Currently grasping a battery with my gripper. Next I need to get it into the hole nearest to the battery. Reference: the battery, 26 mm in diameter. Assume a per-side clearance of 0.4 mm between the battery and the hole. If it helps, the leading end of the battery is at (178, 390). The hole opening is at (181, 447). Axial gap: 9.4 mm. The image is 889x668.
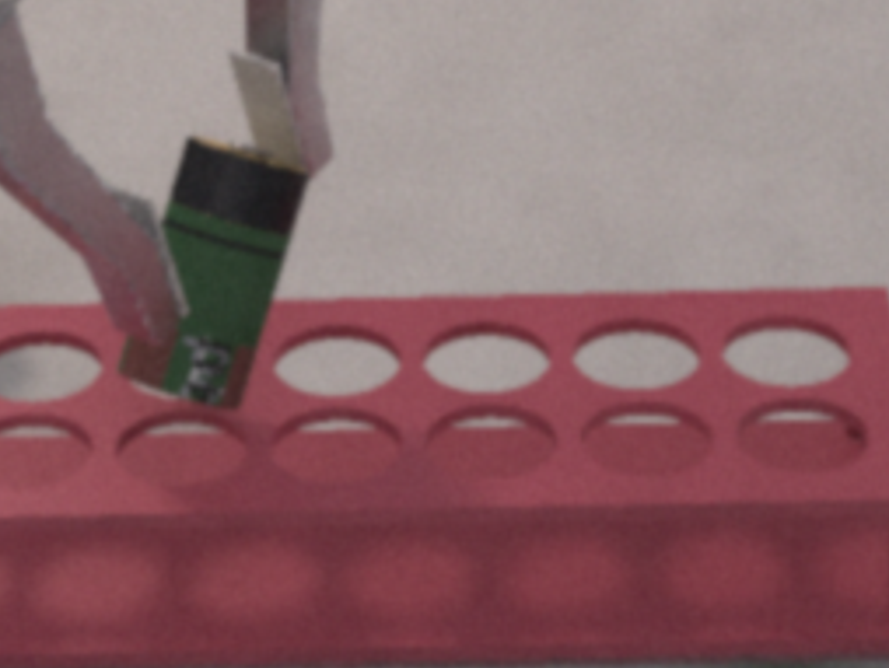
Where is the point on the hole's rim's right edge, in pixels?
(247, 443)
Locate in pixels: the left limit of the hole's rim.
(114, 452)
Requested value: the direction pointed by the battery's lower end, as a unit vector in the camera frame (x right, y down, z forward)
[-0.29, 0.95, 0.08]
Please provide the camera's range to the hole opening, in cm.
69.5 cm
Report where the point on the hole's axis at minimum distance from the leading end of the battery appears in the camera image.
(178, 409)
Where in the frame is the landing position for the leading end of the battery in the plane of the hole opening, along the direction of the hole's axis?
(180, 428)
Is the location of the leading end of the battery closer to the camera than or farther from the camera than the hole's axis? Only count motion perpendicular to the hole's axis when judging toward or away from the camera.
farther
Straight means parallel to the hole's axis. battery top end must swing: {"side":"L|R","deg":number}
{"side":"L","deg":20}
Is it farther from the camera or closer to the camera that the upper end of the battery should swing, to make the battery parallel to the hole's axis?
closer
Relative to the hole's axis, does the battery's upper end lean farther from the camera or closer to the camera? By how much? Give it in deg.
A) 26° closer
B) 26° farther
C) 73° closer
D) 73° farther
B
